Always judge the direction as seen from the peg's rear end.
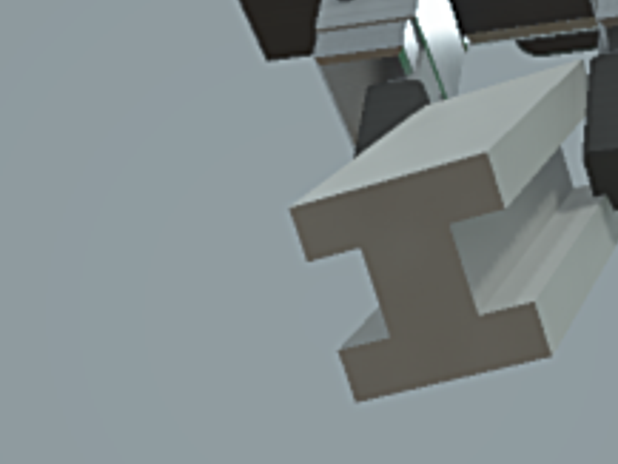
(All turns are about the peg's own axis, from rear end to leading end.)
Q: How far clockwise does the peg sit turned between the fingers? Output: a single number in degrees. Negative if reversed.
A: 9
